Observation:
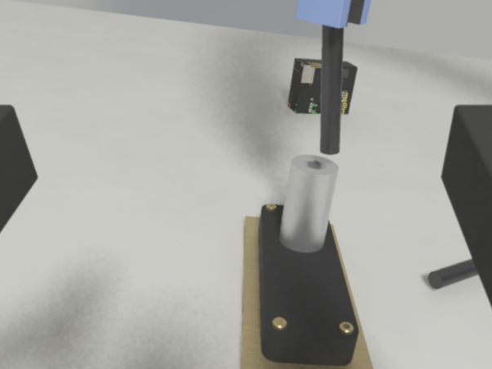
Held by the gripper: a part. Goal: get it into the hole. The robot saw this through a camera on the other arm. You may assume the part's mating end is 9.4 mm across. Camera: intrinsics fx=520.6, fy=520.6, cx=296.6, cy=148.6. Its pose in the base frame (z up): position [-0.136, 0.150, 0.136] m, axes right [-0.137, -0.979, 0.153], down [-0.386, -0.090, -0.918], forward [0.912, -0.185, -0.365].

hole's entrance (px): (315, 164)
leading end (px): (329, 151)
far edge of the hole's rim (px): (316, 160)
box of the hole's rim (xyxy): [304, 160, 325, 168]
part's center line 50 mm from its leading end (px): (332, 44)
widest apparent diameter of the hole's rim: 21 px
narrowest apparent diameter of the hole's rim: 8 px
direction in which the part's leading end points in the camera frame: [0.00, 0.92, 0.39]
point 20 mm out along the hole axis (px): (322, 125)
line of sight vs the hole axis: 67°
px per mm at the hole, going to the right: 2.1
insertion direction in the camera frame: [-0.15, 0.92, 0.37]
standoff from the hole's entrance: 9.1 mm
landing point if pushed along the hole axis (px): (326, 168)
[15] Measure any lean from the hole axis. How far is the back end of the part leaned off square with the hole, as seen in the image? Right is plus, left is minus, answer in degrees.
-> -9°
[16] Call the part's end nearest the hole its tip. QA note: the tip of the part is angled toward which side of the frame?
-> Right
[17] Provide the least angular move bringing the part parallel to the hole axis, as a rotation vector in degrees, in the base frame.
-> [9, 0, 0]
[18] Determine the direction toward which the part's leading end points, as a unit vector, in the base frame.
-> [0.00, -0.15, -0.99]
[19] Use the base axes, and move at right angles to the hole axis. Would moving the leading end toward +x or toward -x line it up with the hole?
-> +x
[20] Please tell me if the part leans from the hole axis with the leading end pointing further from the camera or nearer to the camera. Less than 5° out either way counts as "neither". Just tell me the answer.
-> neither
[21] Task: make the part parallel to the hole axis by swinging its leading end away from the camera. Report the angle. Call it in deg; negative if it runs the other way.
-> -2
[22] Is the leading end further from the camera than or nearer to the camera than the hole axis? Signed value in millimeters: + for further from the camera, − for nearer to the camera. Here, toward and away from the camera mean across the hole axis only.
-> -2.5
